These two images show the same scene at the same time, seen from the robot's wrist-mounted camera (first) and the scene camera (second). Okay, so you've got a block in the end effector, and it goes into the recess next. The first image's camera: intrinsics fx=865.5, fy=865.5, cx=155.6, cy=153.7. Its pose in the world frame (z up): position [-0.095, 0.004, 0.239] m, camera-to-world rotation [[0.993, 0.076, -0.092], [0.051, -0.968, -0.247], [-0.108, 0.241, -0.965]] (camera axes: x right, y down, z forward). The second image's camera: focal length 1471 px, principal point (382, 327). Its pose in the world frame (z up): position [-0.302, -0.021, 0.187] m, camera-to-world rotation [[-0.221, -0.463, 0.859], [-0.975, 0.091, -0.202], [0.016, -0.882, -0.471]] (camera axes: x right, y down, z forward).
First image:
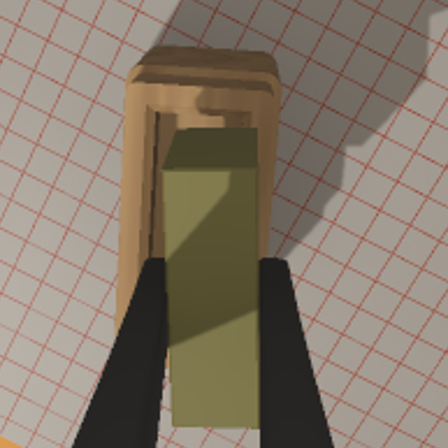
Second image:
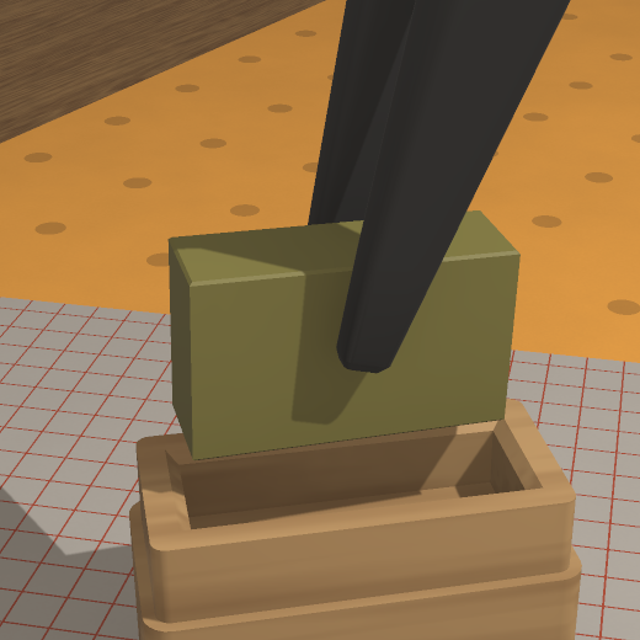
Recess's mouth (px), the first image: (190, 233)
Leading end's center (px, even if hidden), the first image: (219, 243)
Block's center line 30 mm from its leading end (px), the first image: (212, 302)
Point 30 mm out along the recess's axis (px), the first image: (179, 285)
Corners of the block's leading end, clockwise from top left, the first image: (179, 129), (255, 129), (257, 349), (186, 348)
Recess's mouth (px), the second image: (350, 468)
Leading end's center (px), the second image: (338, 414)
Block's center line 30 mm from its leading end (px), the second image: (344, 250)
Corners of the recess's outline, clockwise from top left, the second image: (178, 454), (493, 420), (527, 482), (190, 521)
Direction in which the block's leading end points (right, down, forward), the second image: [-0.04, 0.88, 0.47]
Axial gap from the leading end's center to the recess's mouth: 6.4 mm
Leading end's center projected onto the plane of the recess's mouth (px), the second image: (338, 447)
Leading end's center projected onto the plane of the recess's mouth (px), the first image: (220, 233)
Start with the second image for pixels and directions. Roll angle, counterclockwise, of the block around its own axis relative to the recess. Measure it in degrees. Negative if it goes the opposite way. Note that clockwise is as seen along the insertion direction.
5
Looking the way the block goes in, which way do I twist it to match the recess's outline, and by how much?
Clockwise, 5°
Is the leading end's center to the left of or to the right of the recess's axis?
Left
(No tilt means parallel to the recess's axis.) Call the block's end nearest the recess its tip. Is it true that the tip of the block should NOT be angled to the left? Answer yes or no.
yes
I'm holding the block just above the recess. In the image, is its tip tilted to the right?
No
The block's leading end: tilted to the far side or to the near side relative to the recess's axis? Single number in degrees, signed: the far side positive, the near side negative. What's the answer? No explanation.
0
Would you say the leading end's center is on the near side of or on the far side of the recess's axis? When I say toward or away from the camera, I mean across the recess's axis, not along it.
Far side
